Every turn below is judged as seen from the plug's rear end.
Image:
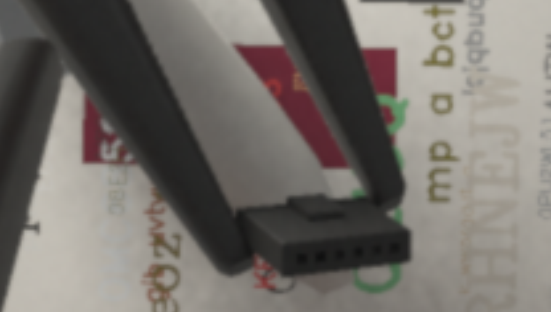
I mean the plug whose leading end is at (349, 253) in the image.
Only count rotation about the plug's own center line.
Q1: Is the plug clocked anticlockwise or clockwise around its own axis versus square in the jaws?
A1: Anticlockwise
